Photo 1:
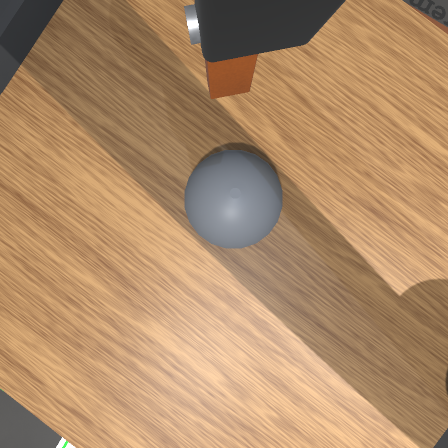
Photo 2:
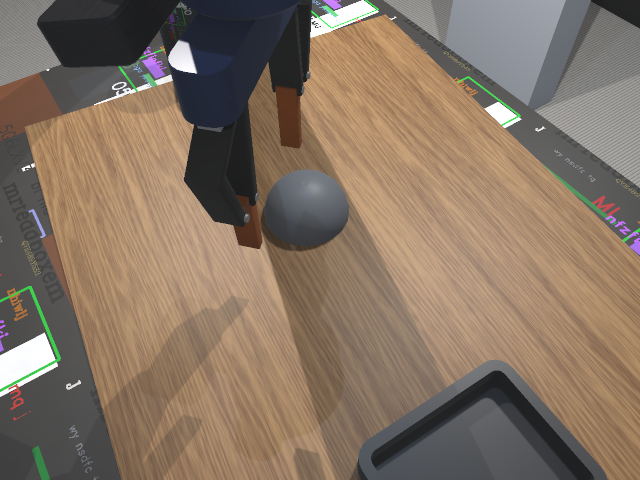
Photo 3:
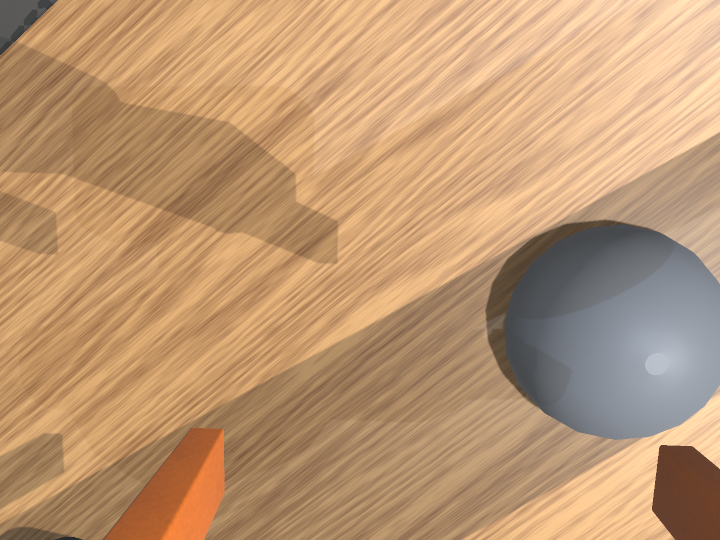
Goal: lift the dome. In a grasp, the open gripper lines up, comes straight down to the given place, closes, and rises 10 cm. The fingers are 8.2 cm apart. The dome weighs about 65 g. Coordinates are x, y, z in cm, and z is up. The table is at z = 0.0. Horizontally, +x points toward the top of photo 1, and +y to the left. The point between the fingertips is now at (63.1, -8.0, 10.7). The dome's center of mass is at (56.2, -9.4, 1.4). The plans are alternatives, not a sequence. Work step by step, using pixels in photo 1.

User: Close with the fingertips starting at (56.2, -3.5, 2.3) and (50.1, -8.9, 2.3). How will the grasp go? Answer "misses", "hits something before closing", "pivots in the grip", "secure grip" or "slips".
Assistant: Open fingertips: (146, 195) and (226, 286)
Their height above the table: 2.3 cm
Way in: clear.
Between the pads: nothing. They close 0.8 cm to the side of it.
Answer: misses

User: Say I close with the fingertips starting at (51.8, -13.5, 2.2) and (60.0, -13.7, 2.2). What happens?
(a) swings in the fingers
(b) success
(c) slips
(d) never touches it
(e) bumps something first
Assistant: Open fingertips: (294, 261) and (296, 140)
Their height above the table: 2.2 cm
Way in: clear.
Between the pads: nothing. They close 0.5 cm to the side of it.
Answer: d
